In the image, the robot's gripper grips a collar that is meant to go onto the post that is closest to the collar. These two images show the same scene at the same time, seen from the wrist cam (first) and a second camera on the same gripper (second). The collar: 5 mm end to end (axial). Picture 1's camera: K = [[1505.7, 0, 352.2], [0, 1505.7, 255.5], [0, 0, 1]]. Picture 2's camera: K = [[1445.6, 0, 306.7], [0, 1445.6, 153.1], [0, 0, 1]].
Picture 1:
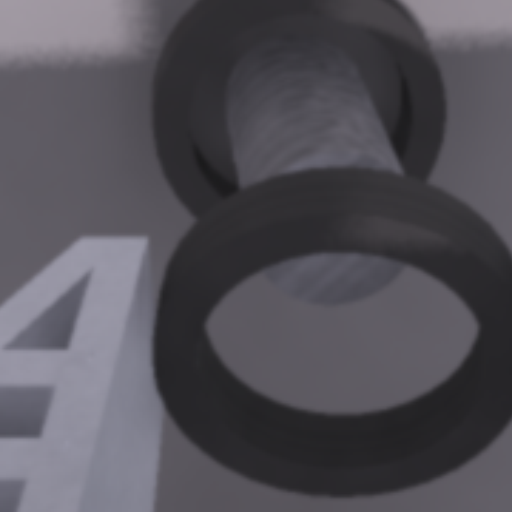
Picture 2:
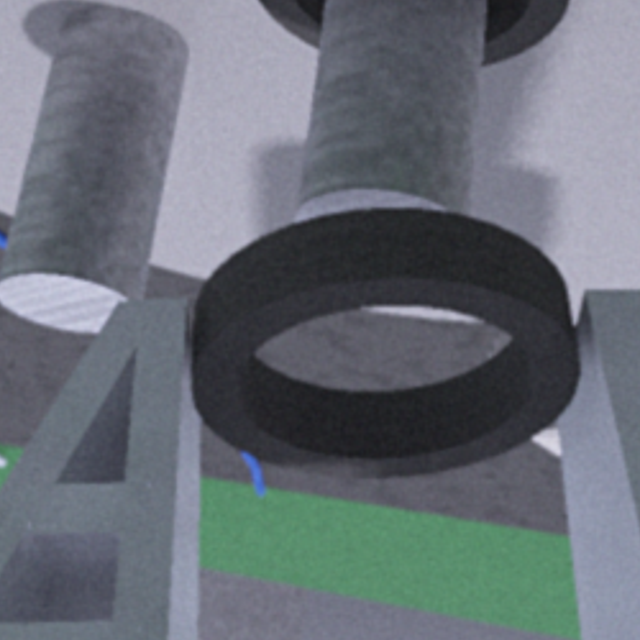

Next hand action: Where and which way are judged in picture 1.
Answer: Swing the collar's tail end 11 deg right and 9 deg to the near side, pivoting on its leading end. Then guide it straight on.

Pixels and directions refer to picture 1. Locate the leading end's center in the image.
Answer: (342, 313)

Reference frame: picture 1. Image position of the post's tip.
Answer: (335, 230)

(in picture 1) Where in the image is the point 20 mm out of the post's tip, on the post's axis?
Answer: (380, 372)

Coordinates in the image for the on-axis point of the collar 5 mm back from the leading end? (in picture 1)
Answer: (341, 362)

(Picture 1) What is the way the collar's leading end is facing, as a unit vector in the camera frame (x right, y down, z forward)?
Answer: [0.00, -0.62, 0.79]

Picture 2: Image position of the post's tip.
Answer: (381, 229)

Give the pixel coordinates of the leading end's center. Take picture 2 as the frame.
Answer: (380, 318)

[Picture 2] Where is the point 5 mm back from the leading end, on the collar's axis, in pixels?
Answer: (384, 383)

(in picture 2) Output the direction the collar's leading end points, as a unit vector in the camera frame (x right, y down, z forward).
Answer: [-0.02, -0.77, 0.64]

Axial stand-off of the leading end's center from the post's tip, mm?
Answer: 8 mm

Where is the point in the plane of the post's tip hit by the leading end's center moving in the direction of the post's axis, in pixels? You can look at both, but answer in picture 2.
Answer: (391, 214)

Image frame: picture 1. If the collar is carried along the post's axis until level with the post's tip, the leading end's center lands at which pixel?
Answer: (327, 263)
